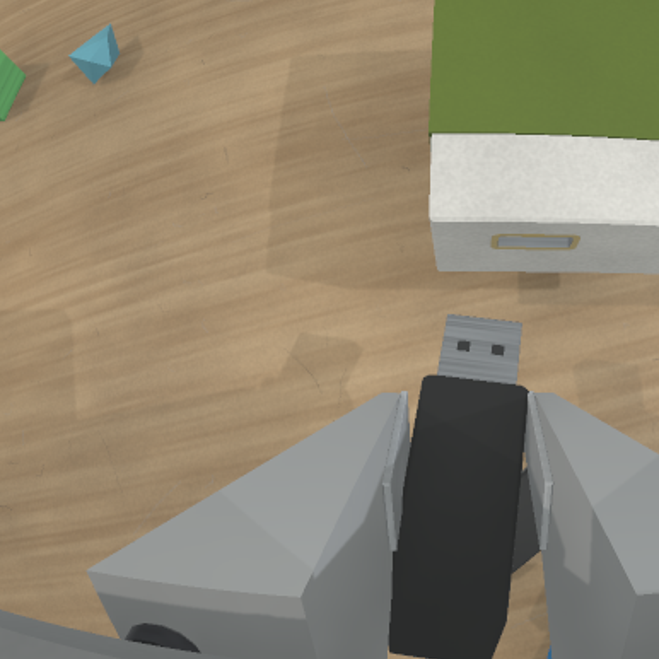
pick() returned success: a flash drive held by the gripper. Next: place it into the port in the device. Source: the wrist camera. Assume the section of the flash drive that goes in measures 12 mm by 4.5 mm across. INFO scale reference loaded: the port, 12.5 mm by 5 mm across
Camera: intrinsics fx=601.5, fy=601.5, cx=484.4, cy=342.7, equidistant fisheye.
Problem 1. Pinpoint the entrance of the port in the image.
[535, 242]
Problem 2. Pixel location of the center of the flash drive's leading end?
[484, 324]
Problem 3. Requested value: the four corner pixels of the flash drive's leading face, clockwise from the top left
[447, 312], [522, 321], [519, 336], [447, 327]
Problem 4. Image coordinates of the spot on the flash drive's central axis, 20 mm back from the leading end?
[468, 439]
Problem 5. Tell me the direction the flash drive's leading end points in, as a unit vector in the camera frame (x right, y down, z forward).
[0.11, -0.85, 0.52]
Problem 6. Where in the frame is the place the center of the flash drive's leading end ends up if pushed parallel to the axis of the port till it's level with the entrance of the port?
[483, 243]
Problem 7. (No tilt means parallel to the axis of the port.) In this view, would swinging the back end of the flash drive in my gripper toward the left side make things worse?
Yes
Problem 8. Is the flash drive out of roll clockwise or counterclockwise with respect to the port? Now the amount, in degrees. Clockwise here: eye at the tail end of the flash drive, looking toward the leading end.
0°
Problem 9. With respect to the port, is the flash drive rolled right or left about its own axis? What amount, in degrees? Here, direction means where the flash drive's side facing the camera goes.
0°
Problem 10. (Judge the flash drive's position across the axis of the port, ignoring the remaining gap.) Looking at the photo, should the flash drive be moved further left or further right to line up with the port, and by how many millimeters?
Further right, 8.6 mm
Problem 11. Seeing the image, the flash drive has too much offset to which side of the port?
The left
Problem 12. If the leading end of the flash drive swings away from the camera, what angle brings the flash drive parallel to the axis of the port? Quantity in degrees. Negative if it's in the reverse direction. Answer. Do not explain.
-21
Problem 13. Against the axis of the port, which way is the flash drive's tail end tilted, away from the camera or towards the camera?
Towards
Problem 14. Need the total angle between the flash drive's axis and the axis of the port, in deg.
21
